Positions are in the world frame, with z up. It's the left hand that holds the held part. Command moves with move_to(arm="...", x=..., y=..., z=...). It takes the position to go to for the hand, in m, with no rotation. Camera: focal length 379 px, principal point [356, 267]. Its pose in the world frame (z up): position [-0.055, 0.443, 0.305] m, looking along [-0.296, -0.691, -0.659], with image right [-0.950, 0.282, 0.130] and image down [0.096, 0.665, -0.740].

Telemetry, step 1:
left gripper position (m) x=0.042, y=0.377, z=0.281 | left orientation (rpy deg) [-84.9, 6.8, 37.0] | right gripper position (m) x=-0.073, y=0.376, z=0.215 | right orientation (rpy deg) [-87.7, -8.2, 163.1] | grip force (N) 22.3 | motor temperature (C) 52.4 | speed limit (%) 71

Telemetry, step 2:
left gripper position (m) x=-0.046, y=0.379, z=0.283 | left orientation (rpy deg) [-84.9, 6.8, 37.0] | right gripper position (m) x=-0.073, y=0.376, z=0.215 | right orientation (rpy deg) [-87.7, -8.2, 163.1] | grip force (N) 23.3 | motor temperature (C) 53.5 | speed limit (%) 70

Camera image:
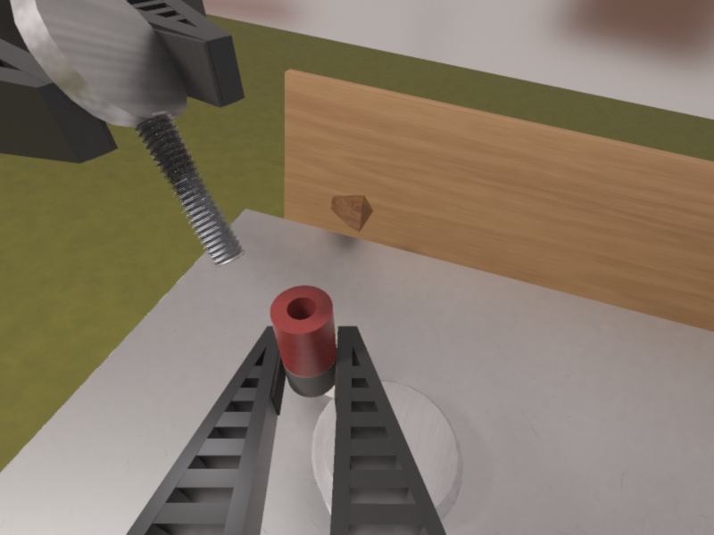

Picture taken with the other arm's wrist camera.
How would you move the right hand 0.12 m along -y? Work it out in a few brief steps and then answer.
Now at x=-0.073, y=0.376, z=0.215
Move by x=0.000, y=-0.120, z=0.000
x: -0.073 + 0.000 = -0.073
y: 0.376 - 0.120 = 0.256
z: 0.215 + 0.000 = 0.215
=> move_to(arm="right", x=-0.073, y=0.256, z=0.215)
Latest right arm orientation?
[-87.7, -8.2, 163.1]
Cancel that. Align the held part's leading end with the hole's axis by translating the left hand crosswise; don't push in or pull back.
move_to(arm="left", x=-0.057, y=0.373, z=0.285)
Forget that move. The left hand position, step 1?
x=0.042, y=0.377, z=0.281
